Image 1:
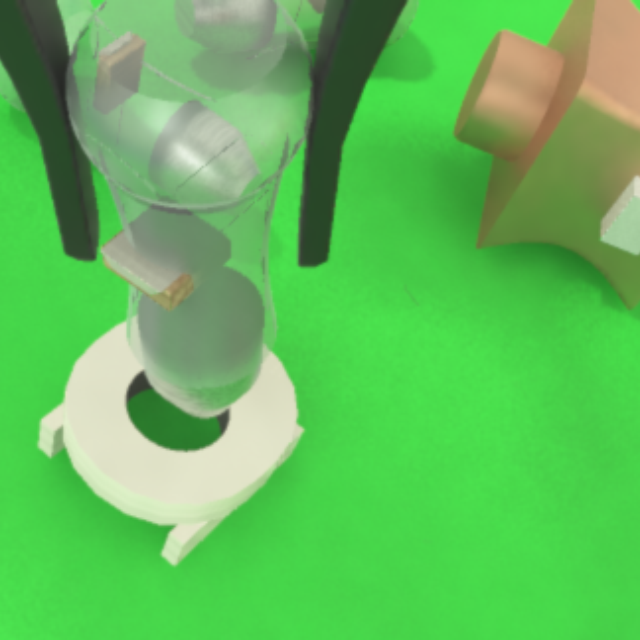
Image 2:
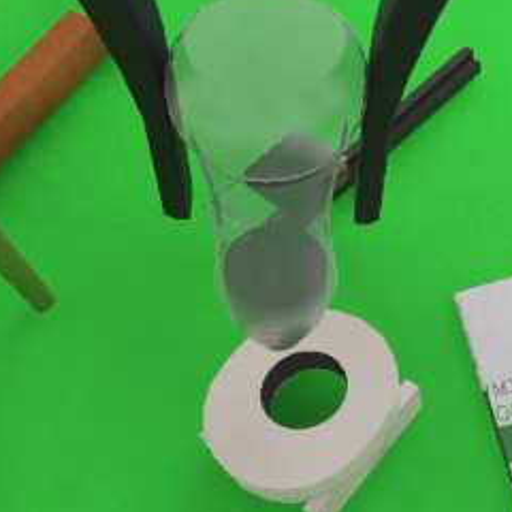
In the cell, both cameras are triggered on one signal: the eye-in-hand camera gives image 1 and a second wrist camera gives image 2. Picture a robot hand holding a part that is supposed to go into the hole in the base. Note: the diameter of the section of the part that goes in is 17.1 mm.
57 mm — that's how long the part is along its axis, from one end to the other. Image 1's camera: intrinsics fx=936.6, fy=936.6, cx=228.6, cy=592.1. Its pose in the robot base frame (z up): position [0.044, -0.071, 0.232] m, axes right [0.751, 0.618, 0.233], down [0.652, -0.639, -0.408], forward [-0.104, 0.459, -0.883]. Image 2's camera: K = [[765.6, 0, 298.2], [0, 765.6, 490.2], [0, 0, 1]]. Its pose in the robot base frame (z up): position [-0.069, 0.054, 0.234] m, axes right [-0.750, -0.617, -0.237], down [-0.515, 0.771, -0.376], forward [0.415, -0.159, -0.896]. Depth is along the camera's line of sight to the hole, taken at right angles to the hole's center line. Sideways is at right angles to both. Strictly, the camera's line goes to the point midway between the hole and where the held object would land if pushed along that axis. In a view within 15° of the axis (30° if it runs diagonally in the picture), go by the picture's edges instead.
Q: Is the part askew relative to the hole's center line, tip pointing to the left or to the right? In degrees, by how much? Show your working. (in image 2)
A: Tip at [278, 330]
50 mm back along its center line: [267, 91]
If it were straight, that would be at [174, 107]
The difference has a component of 90.8 px to the right
At about 8.05 px/mm, that's 90.8 / 8.05 = 11.3 mm
Its top leans asin(11.3 / 50) = 13° that way, so its tip points to the left
So: Left, 13°
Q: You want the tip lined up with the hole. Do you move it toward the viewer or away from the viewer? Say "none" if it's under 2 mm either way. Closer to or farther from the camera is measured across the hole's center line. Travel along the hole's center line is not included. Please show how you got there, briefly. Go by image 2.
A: Image 2: tip at [278, 330], hole at [303, 389]
Image 1: tip at [204, 392], hole at [178, 406]
Let g be the gap along the axis, d the offset away from image 2's camera, and s the offset to the right in image 2
s ≈ 0.4 mm
In image 2 it looks 11.6 mm out along the axis: 0.54 g + 0.84 d = 11.6
In image 1 it looks 3.2 mm out along the axis: 0.6 g - 0.66 d - 0.45 s = 3.2
Solving: g = 12.2 mm, d = 6.0 mm
So: Toward
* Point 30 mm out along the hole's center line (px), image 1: [219, 277]
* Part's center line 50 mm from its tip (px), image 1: [191, 99]
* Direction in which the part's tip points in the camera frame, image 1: [0.00, 0.40, 0.92]
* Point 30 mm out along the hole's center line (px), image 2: [259, 296]
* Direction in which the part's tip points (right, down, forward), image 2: [0.00, 0.40, 0.92]
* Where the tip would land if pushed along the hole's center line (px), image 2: [294, 365]
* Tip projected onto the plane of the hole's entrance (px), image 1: [188, 437]
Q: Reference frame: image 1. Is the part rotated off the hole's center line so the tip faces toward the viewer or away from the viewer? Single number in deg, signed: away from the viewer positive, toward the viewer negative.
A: 4
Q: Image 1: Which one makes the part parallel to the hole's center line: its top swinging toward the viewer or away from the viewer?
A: Away
